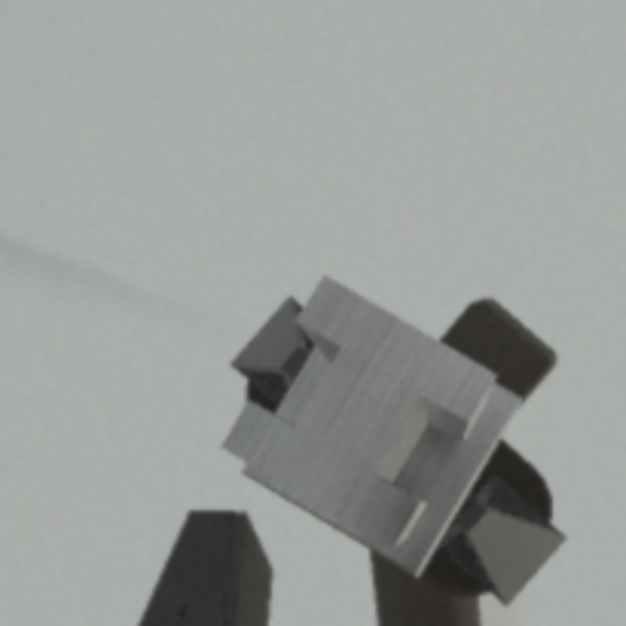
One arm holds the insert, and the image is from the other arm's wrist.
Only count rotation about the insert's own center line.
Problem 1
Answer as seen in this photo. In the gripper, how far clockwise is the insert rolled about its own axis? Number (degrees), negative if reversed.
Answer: -11
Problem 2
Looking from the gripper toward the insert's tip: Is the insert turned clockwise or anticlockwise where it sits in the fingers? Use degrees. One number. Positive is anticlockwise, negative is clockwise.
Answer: -11
